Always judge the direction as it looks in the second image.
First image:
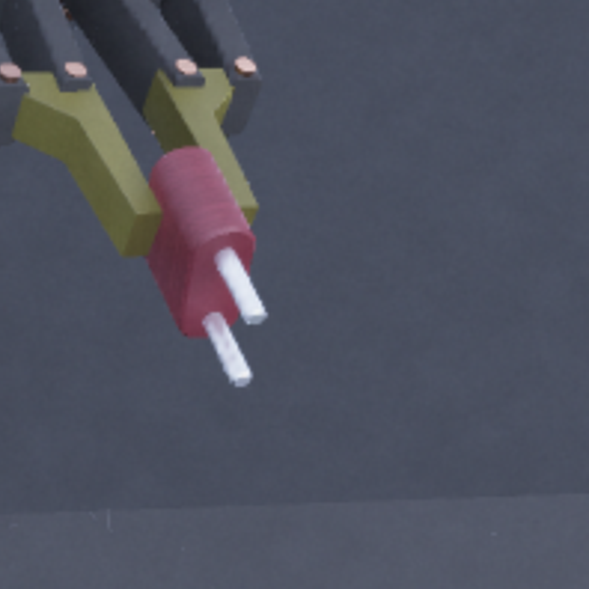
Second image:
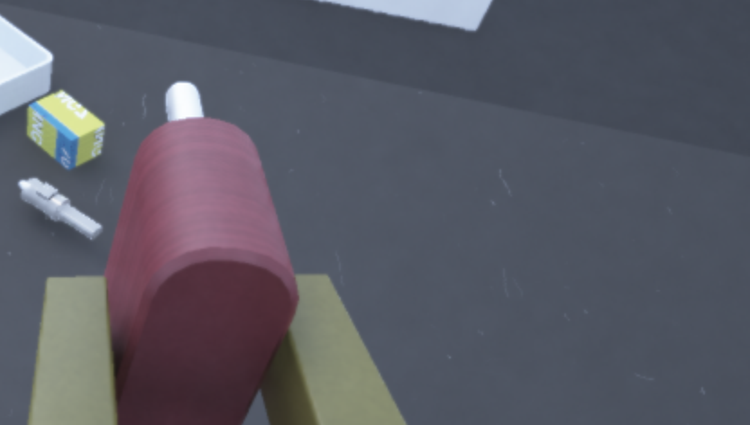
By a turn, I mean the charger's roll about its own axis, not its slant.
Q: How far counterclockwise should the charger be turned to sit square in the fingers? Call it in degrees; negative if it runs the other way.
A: 10
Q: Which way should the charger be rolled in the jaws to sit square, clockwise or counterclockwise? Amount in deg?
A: 10° counterclockwise
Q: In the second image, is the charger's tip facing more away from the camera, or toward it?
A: away
